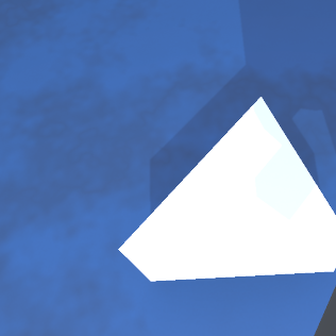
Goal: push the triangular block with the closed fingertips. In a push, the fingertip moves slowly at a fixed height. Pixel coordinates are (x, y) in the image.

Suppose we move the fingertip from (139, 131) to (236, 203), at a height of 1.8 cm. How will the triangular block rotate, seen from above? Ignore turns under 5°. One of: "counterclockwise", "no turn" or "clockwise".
no turn
